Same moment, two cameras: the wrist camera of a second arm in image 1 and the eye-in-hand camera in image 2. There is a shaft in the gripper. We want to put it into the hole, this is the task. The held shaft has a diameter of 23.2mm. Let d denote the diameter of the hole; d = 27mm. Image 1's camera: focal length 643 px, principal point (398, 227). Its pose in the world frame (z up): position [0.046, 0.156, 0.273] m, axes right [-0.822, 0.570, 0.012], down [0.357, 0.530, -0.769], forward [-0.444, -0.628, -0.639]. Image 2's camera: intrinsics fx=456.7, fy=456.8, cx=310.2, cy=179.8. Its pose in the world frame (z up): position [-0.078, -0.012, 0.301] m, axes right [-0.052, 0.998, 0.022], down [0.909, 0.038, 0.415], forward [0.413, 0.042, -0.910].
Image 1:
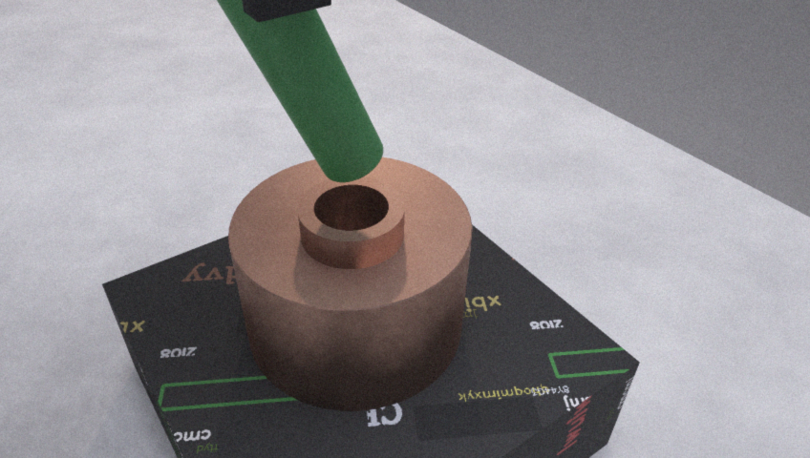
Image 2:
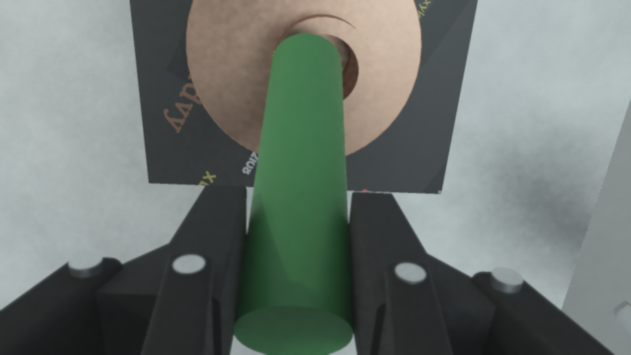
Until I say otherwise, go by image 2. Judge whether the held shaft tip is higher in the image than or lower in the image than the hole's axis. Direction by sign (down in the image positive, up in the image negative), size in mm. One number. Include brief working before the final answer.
Tip at (306, 65), hole at (322, 72)
Gap along the axis ≈ 15.8 mm
Pushed straight in, it lands at (306, 57)
Its miss has a component of 14.9 px up in the image
Scale that way ≈ 2.76 px/mm
Offset = 14.9 / 2.76 = 5.4 mm
Answer: -5.4
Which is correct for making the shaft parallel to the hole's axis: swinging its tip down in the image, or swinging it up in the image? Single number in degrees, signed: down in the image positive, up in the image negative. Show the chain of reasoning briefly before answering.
Tip at (306, 65)
50 mm back along its center line: (301, 172)
If it were straight, that would be at (309, 104)
The difference has a component of 73.0 px down in the image
At about 3.84 px/mm, that's 73.0 / 3.84 = 19.0 mm
Its rear end leans asin(19.0 / 50) = 22° that way, so its tip points up in the image
Answer: 22
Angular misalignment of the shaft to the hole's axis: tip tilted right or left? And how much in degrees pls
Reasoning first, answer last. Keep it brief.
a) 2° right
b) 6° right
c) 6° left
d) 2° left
Tip at (306, 65)
50 mm back along its center line: (301, 172)
If it were straight, that would be at (309, 104)
The difference has a component of 8.6 px left
At about 4.06 px/mm, that's 8.6 / 4.06 = 2.1 mm
Its rear end leans asin(2.1 / 50) = 2° that way, so its tip points right
Answer: a
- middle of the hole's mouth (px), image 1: (351, 206)
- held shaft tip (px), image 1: (352, 157)
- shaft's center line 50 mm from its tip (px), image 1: (290, 44)
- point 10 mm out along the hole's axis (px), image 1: (350, 184)
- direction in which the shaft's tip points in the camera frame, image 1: [0.32, 0.59, 0.75]
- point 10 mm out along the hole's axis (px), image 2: (323, 77)
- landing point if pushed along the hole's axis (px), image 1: (354, 193)
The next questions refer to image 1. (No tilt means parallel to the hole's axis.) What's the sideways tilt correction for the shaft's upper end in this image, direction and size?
Right, 20°
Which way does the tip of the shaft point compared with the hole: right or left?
Right
